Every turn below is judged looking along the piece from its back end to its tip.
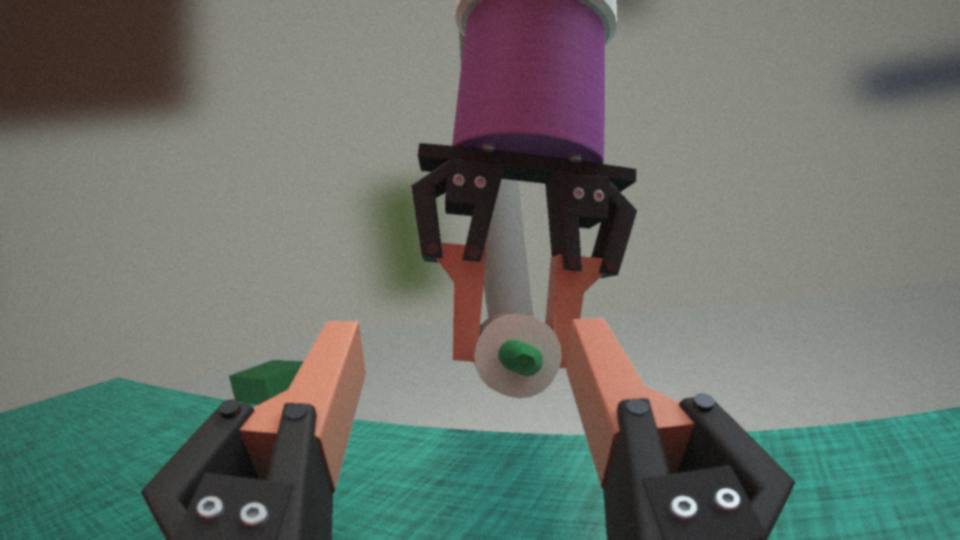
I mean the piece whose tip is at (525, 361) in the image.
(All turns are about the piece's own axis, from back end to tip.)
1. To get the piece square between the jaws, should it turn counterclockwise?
No
